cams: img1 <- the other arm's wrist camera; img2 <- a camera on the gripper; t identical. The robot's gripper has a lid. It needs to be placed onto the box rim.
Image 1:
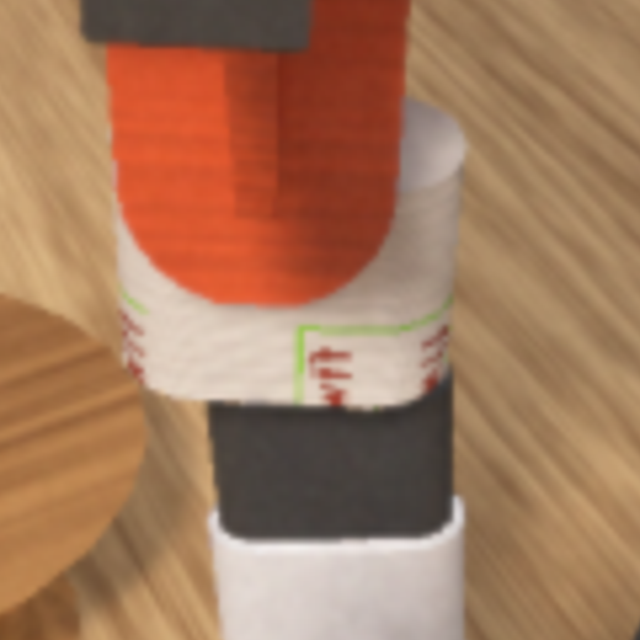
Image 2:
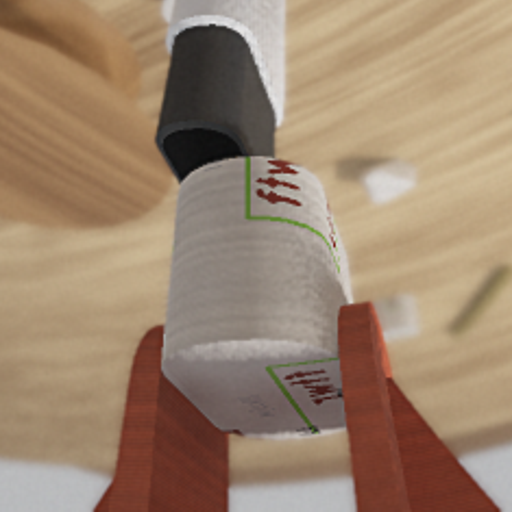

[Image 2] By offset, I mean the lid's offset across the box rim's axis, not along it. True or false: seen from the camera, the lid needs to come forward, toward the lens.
True
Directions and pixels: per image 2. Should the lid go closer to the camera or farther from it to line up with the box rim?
Closer
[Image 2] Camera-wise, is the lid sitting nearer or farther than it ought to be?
farther
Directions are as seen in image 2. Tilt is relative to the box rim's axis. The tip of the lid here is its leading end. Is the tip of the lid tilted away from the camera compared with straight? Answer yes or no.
yes
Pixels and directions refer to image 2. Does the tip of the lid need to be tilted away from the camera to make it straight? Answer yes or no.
no
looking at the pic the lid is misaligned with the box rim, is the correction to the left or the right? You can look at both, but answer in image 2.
to the left
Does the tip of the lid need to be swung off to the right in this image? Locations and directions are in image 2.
Yes.
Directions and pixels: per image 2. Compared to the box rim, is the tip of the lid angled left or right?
Left.
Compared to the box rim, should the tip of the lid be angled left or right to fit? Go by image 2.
Right.
